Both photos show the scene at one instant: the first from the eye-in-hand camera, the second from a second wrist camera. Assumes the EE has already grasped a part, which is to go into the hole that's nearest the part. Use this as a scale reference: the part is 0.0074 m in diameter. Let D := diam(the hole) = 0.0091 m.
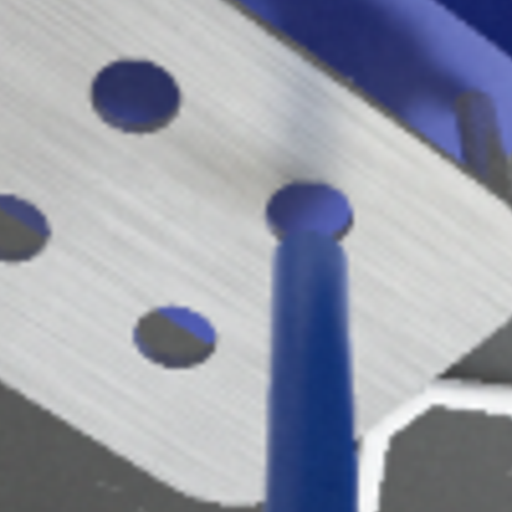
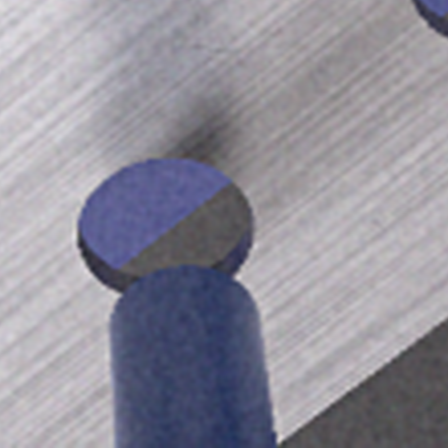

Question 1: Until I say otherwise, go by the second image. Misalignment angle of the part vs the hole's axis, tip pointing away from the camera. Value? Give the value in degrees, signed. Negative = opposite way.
0
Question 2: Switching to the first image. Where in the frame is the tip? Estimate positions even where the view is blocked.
(309, 261)
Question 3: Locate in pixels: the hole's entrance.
(309, 216)
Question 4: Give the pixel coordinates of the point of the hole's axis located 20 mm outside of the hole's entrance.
(310, 375)
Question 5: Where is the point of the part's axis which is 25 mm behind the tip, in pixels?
(311, 491)
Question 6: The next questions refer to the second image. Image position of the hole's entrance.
(165, 231)
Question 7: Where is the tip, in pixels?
(185, 327)
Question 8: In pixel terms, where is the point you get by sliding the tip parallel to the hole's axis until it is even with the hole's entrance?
(176, 233)
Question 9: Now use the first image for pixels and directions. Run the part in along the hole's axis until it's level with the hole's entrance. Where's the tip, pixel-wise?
(309, 212)
